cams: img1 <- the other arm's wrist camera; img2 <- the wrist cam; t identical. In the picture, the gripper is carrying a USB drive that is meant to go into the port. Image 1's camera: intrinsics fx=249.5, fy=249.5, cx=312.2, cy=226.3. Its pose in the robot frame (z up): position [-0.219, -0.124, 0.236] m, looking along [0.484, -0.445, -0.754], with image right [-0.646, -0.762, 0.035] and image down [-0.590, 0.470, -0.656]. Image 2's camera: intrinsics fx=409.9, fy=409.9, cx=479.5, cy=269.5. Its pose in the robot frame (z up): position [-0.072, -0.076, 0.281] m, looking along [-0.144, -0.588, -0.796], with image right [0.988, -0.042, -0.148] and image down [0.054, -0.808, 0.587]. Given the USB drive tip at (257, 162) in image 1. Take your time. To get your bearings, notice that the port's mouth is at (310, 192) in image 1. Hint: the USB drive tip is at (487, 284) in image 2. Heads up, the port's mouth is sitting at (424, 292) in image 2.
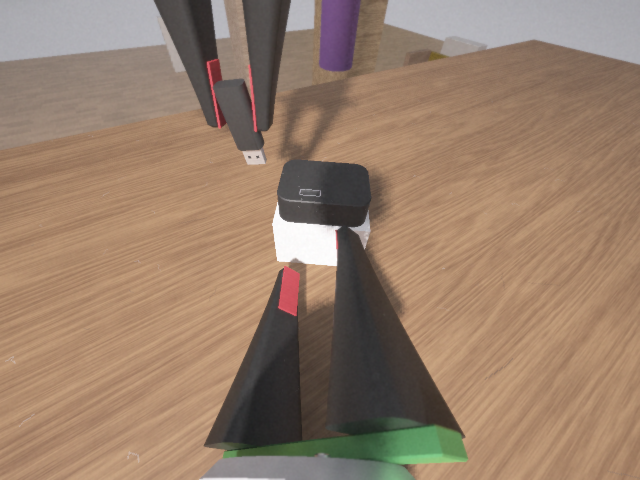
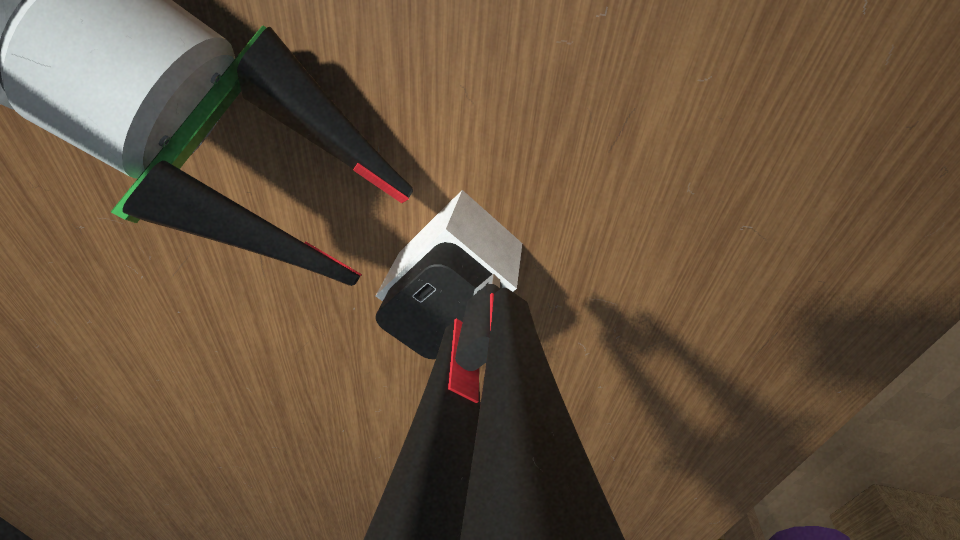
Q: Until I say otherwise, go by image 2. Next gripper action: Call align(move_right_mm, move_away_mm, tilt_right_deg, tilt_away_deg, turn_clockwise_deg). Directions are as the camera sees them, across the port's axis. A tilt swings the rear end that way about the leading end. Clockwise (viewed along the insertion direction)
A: align(-26.8, 26.0, -1, 10, -1)
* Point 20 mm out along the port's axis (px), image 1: (311, 166)
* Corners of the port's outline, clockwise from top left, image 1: (300, 189), (320, 190), (319, 196), (299, 194)
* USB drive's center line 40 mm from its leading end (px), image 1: (234, 99)
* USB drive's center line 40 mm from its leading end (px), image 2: (479, 340)
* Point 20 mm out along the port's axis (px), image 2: (412, 320)
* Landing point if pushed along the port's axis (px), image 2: (490, 269)
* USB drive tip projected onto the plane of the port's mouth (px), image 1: (259, 176)
